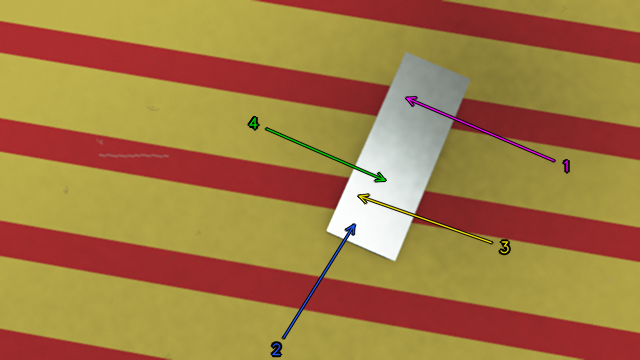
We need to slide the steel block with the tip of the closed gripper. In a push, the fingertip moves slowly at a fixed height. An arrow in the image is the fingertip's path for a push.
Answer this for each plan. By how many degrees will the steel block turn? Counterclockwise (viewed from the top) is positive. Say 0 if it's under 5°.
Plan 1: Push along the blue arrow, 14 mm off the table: 0
